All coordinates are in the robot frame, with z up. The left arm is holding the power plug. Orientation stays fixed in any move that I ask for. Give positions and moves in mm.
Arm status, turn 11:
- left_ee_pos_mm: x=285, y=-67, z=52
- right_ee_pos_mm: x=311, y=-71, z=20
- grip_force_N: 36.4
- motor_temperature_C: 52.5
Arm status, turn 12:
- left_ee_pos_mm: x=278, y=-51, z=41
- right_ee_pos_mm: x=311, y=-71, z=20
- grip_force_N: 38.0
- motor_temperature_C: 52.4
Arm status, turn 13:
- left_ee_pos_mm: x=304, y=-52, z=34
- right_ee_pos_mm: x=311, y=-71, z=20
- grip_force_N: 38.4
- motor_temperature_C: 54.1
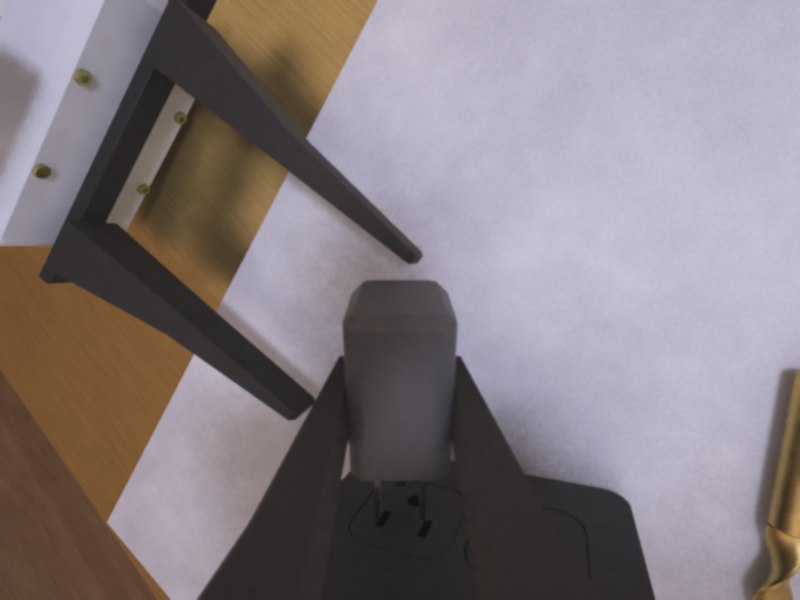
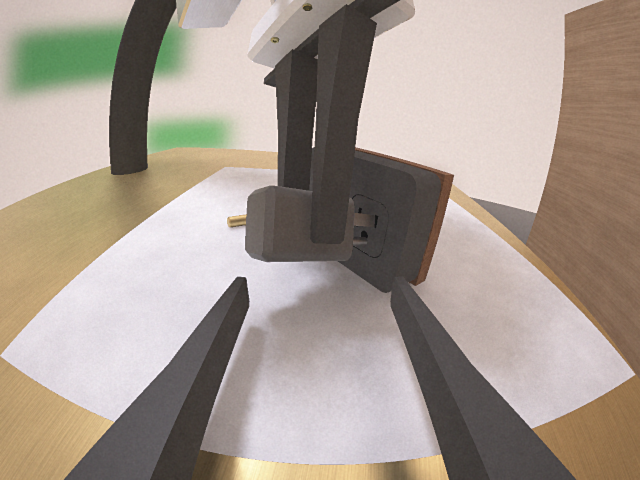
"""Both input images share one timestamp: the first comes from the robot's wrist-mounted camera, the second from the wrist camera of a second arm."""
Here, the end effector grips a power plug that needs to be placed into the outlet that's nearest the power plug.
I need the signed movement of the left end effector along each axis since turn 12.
x=26, y=-1, z=-7
